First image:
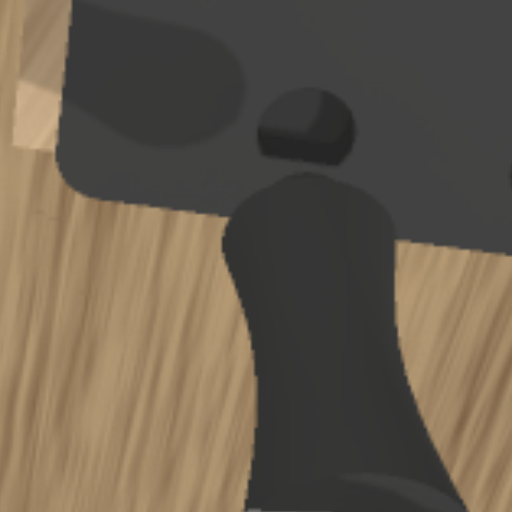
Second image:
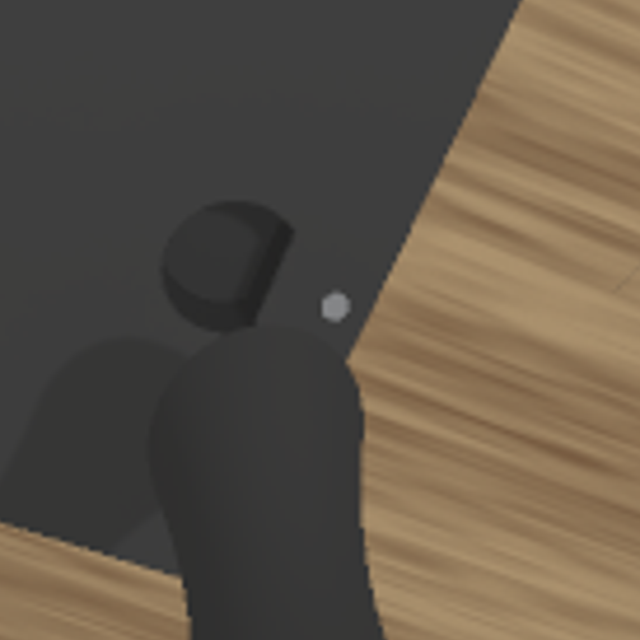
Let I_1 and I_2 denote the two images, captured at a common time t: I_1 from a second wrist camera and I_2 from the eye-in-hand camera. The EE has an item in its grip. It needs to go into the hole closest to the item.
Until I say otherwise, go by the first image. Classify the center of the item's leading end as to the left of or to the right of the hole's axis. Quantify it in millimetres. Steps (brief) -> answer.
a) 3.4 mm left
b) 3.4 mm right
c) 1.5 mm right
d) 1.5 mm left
Tip at (304, 214), hole at (306, 135)
Gap along the axis ≈ 17.4 mm
Pushed straight in, it lands at (292, 138)
Its miss has a component of 14.0 px left
Scale that way ≈ 9.62 px/mm
Offset = 14.0 / 9.62 = 1.5 mm
=> d

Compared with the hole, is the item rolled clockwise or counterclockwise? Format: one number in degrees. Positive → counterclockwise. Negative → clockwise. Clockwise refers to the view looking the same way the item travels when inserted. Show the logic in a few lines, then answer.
Across its tip, its midline runs from (258, 212) to (350, 216)
Matched to the hole, that would run from (259, 208) to (349, 220)
So it's rolled about 6° counterclockwise
=> 6

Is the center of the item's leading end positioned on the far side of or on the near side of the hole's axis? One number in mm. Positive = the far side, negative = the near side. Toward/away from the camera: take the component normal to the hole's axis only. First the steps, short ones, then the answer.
The first image: tip at (304, 214), hole at (306, 135)
The second image: tip at (248, 397), hole at (232, 270)
Let g be the gap along the axis, d the offset away from the first image's camera, and s the offset to the right in the first image
s ≈ -1.5 mm
In the first image it looks 7.3 mm out along the axis: 0.42 g + 0.91 d + 0.01 s = 7.3
In the second image it looks -0.2 mm across the axis (right is positive): 0.99 d + 0.17 s = -0.2
Solving: g = 17.3 mm, d = 0.1 mm
=> 0.1
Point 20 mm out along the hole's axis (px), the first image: (321, 223)
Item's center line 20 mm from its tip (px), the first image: (322, 326)
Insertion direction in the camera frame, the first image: [0.03, -0.57, 0.82]
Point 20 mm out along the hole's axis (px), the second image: (251, 395)
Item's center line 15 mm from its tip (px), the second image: (265, 512)
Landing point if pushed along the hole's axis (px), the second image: (232, 288)
